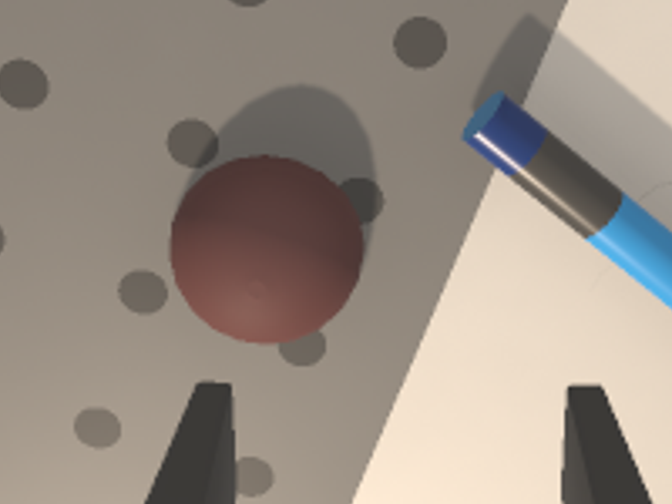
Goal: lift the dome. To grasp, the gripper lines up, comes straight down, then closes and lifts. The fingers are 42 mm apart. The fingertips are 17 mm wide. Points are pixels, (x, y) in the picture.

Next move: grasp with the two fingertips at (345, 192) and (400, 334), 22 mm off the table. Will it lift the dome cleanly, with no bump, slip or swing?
No.
